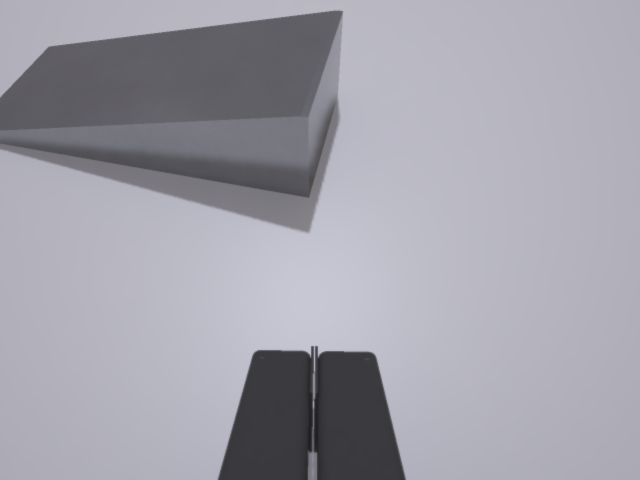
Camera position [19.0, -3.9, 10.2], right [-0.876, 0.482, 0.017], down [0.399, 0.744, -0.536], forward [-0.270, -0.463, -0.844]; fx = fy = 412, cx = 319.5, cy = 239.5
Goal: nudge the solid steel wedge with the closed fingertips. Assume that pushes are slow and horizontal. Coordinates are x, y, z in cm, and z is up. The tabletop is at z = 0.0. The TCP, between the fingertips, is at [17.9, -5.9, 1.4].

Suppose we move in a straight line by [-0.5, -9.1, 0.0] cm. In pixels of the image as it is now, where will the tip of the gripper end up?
[190, 106]

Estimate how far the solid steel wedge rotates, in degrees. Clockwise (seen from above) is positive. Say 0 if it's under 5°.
0
